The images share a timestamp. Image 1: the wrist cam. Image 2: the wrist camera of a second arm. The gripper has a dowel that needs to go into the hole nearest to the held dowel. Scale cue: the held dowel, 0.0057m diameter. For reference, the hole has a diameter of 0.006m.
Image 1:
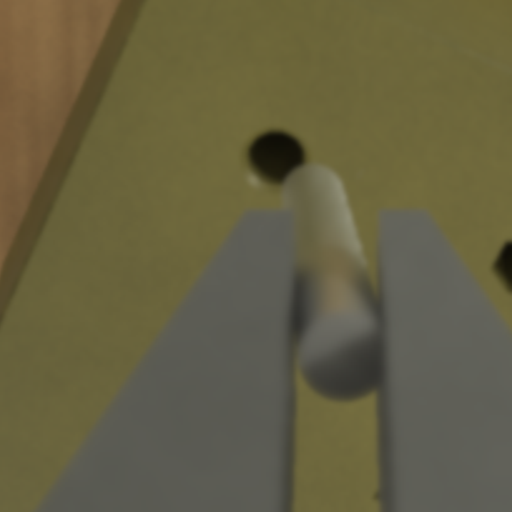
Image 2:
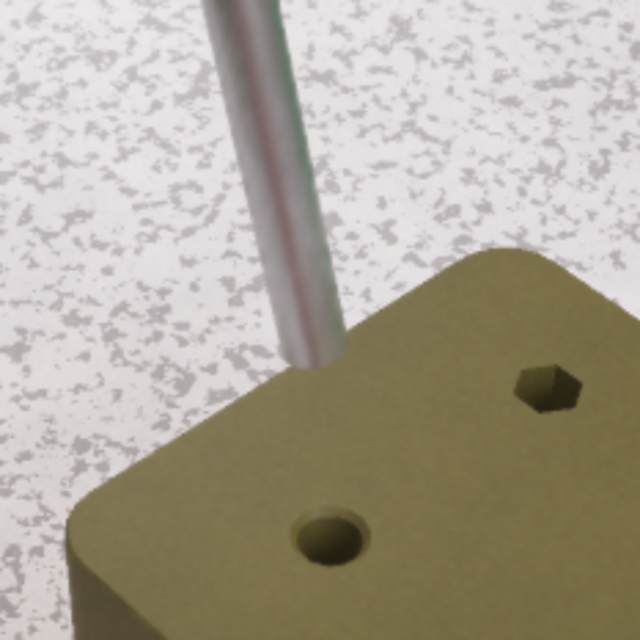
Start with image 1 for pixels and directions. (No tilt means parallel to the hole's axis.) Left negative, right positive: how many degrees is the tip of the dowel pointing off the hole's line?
-2°

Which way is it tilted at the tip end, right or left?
left

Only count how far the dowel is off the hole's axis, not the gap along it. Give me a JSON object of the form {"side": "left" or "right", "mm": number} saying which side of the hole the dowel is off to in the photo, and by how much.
{"side": "right", "mm": 3.7}

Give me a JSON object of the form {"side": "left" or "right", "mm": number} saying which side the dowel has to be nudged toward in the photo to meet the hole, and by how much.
{"side": "left", "mm": 3.7}

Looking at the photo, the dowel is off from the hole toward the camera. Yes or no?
Yes

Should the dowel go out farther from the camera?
Yes

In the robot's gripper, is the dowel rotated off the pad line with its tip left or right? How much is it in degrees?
left, 2°

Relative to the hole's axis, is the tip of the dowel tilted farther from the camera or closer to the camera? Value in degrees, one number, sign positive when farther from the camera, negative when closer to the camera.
14

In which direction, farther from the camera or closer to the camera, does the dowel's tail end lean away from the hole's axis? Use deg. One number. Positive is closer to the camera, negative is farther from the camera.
14
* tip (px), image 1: (312, 194)
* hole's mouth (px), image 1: (276, 160)
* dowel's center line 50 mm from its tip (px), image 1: (333, 299)
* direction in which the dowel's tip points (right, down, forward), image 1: [-0.04, -0.16, 0.99]
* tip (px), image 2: (315, 347)
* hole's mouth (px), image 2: (330, 536)
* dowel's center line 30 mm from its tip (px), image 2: (243, 19)
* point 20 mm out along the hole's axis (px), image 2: (339, 371)
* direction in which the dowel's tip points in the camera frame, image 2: [0.21, 0.69, 0.69]
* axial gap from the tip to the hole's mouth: 17.9 mm
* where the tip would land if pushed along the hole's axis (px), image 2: (308, 494)
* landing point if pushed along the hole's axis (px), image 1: (314, 126)

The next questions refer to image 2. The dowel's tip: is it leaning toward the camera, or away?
toward

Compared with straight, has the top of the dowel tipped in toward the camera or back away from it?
It has tipped 7 degrees back away from the camera.

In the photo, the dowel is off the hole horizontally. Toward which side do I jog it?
The right side

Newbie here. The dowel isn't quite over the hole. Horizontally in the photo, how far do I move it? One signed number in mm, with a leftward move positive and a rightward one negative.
-2.1 mm
